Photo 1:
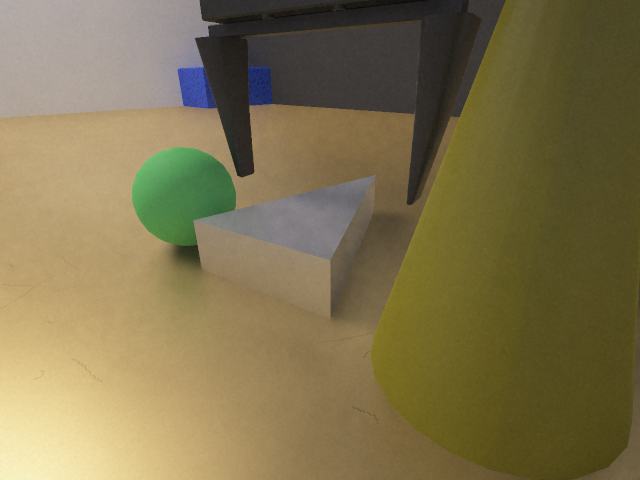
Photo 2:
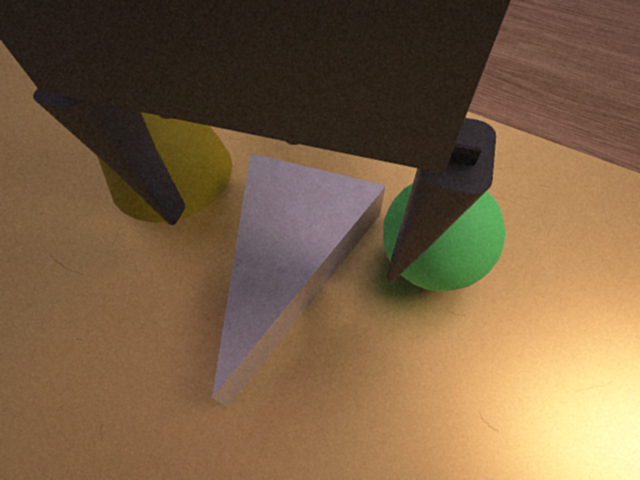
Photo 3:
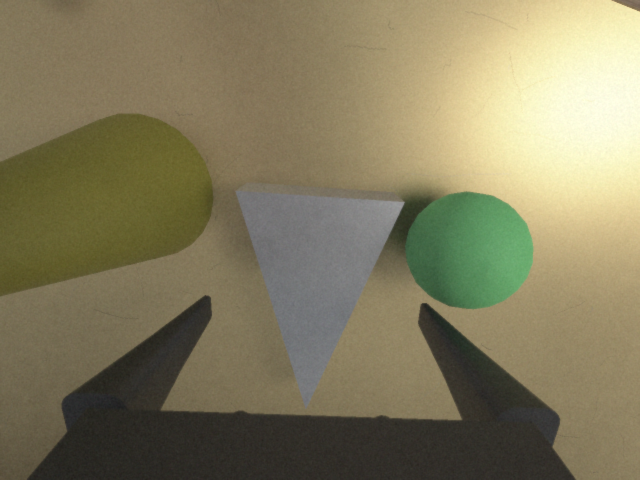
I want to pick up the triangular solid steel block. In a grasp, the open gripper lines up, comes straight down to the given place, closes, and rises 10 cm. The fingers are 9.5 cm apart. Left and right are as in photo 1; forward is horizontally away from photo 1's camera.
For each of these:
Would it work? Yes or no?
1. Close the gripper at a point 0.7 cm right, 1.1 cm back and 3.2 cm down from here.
Yes
